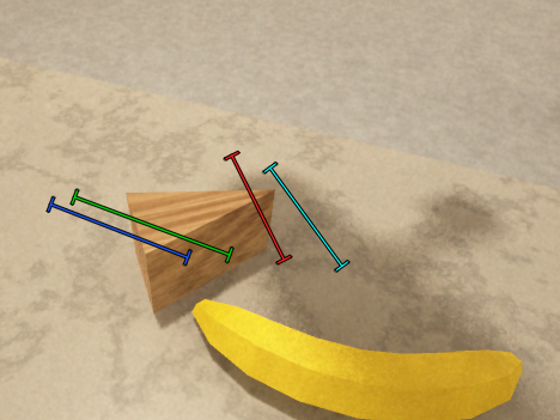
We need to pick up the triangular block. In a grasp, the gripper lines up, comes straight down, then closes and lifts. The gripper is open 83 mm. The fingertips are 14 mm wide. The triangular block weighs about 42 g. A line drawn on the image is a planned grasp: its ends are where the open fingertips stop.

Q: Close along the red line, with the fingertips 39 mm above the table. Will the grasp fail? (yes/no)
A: no
